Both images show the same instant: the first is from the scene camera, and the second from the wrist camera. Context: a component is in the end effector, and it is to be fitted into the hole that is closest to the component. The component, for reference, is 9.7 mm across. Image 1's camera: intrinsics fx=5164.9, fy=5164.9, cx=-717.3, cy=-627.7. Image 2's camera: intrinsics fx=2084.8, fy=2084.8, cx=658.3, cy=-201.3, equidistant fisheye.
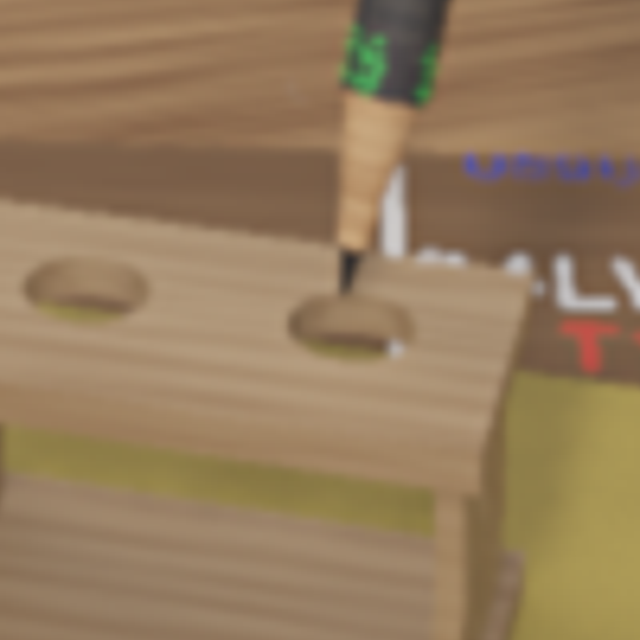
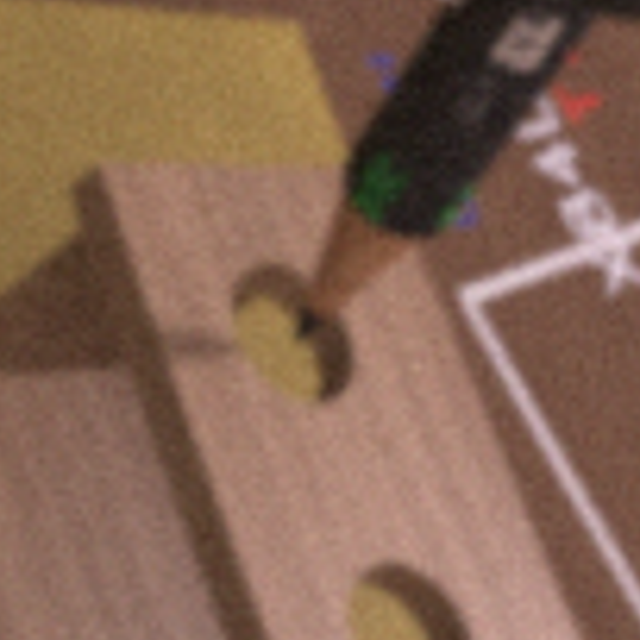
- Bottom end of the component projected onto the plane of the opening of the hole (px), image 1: (342, 313)
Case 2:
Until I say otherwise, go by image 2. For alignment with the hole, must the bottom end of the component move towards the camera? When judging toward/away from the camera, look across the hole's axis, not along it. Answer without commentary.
No
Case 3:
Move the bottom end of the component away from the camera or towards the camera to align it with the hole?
Away
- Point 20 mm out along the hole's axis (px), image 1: (353, 163)
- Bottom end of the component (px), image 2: (298, 337)
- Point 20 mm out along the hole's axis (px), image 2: (443, 230)
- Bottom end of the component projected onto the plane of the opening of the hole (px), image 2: (281, 348)
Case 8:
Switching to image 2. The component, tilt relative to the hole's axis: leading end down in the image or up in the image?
Down
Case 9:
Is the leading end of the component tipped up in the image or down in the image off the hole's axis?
Down
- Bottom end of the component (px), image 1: (342, 294)
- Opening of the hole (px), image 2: (293, 333)
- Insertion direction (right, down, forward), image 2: [-0.71, 0.56, 0.42]
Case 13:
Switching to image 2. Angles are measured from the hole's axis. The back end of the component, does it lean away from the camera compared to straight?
No
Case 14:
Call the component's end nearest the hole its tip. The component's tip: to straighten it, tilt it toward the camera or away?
Toward, by 12.4°.
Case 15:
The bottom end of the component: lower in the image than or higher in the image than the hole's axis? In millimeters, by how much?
Lower, 0.5 mm
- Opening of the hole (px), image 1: (351, 326)
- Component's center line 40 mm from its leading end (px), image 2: (489, 55)
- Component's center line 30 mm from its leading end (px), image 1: (398, 28)
